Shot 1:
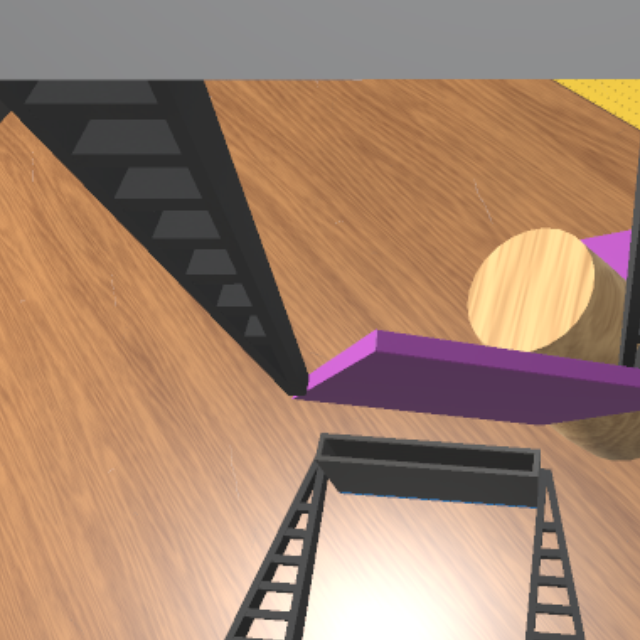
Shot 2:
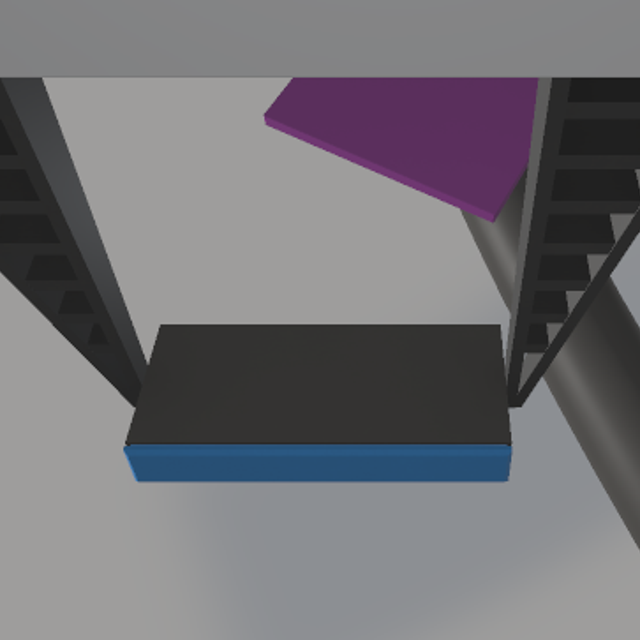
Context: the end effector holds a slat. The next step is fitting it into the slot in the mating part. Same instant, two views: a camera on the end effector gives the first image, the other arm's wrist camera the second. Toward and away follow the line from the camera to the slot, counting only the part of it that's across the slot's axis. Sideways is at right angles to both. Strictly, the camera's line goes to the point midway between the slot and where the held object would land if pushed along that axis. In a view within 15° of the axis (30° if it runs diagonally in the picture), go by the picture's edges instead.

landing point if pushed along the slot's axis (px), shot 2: (367, 315)
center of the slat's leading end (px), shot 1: (425, 406)
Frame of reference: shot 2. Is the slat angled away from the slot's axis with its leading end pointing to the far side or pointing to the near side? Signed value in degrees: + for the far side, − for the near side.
20
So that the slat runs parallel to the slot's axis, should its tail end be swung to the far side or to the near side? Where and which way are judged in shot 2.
far side
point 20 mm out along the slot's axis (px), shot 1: (418, 428)
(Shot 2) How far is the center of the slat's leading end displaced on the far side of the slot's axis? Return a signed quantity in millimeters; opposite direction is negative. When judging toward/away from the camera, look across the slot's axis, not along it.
-7.6
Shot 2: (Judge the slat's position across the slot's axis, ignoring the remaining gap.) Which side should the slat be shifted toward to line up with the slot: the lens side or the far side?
the far side
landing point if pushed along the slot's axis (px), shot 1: (449, 478)
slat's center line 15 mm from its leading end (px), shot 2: (406, 124)
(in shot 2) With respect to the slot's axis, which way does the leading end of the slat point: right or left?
left
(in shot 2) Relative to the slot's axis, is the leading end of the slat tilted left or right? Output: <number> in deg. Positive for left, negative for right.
25
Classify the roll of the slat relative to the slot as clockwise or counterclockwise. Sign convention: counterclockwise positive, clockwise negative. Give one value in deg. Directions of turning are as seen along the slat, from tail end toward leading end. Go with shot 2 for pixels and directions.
5
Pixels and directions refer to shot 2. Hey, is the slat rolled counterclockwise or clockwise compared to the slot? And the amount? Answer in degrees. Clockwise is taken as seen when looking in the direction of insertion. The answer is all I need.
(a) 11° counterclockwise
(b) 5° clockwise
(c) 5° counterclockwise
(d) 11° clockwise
c
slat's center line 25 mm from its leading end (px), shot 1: (462, 396)
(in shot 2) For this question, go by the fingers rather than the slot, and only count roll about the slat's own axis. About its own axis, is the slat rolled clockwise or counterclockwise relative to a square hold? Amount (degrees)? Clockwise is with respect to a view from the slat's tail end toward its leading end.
clockwise, 4°
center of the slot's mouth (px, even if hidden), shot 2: (332, 341)
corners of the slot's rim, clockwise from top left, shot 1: (325, 438), (534, 453), (532, 471), (321, 455)
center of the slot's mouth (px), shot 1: (428, 454)
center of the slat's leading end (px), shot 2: (375, 168)
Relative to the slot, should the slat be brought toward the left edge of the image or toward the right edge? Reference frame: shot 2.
It should be brought toward the left edge.
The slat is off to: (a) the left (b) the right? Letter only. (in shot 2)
b
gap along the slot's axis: 50.4 mm
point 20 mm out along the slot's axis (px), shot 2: (338, 276)
